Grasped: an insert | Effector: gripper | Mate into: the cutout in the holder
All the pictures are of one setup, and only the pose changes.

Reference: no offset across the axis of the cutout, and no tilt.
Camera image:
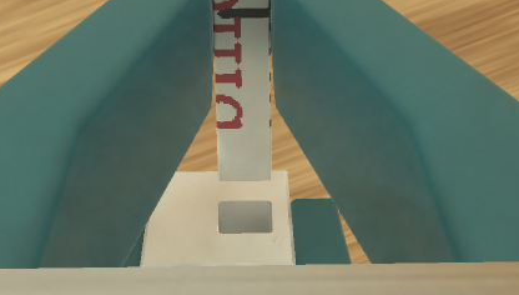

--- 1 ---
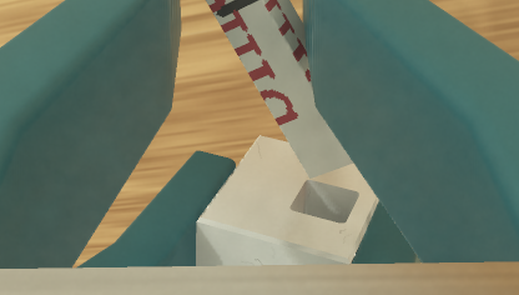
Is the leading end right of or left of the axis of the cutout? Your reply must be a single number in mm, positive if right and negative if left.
+1.7
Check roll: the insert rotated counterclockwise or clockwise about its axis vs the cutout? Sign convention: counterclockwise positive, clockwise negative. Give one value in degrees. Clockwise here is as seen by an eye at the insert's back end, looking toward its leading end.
+3
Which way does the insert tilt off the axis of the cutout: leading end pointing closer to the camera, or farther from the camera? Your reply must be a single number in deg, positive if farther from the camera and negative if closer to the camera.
-10
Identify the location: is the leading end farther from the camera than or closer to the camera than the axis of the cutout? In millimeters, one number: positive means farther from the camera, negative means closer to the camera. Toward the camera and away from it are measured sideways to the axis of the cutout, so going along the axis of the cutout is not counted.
+0.3
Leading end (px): (338, 157)
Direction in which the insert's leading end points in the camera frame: [0.50, 0.86, 0.14]

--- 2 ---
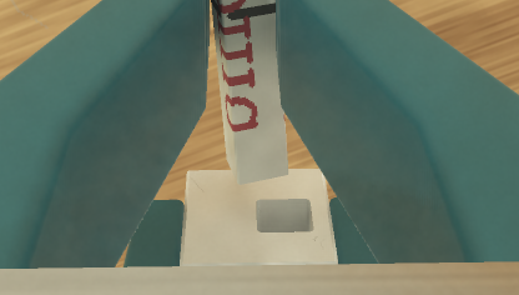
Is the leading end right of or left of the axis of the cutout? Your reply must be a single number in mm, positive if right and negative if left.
-4.9
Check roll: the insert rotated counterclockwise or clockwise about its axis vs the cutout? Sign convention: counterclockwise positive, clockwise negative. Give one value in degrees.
+14
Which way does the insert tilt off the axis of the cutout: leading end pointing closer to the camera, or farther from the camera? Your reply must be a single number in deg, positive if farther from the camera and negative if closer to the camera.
0
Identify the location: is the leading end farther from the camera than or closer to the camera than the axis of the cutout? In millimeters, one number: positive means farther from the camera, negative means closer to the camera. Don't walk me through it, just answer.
+2.1
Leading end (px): (257, 166)
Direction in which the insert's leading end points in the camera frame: [0.09, 0.92, 0.38]

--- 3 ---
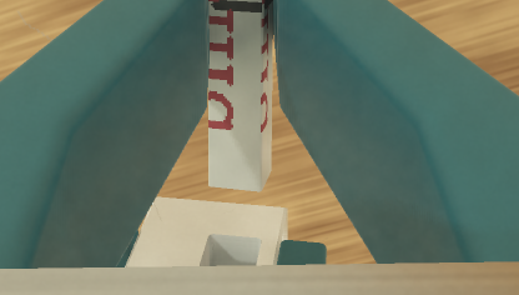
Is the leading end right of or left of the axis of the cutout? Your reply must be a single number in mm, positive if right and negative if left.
+2.0
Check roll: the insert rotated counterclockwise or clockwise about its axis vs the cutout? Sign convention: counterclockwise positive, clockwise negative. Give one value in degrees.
-3
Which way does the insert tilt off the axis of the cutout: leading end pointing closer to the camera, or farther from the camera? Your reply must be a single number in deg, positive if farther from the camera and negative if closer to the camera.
-9
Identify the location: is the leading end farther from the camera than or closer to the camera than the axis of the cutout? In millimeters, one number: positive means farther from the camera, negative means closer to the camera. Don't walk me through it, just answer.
-0.5
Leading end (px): (240, 177)
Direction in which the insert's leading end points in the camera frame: [0.00, 0.97, 0.25]

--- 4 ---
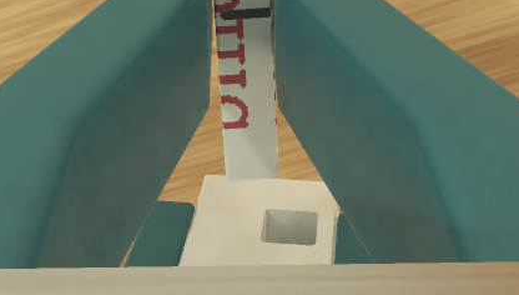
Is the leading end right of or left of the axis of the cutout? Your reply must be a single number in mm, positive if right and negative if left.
-7.0
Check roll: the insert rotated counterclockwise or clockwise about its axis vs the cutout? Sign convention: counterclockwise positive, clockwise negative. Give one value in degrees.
+11
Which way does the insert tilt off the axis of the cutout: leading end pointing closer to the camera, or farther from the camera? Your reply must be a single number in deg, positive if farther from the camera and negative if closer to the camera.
+1
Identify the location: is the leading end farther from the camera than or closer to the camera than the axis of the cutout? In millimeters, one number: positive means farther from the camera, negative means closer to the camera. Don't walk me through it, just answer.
+2.1
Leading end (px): (251, 164)
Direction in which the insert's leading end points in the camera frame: [0.06, 0.91, 0.41]

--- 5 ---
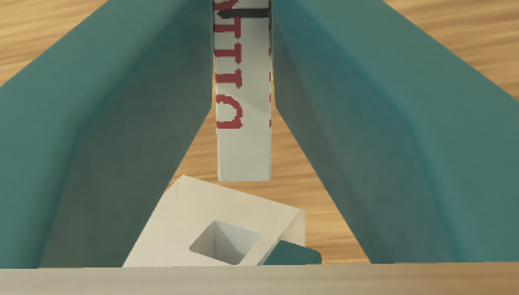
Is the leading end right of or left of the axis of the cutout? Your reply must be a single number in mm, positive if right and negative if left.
+3.8
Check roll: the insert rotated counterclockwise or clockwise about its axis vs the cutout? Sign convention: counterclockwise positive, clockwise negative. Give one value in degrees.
+28
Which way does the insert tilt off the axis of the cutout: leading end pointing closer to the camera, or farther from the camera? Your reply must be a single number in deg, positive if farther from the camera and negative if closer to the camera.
0
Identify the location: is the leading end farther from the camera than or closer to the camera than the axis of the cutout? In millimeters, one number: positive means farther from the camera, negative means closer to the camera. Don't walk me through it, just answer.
+6.2
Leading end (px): (244, 166)
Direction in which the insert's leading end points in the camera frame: [0.02, 0.92, 0.39]

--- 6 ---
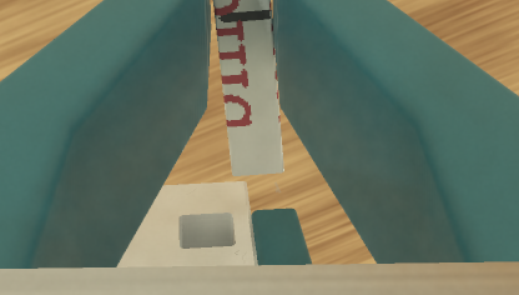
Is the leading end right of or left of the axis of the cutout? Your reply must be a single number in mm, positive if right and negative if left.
+9.7
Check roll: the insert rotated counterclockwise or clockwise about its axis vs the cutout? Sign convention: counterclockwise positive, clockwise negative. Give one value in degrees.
-4
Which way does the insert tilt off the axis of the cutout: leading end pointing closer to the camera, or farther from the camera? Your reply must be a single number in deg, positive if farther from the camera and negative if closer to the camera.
+4
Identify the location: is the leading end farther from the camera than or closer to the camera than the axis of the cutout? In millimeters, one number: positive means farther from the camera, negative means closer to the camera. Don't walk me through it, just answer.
+5.1
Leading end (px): (257, 158)
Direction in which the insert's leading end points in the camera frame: [0.09, 0.88, 0.46]
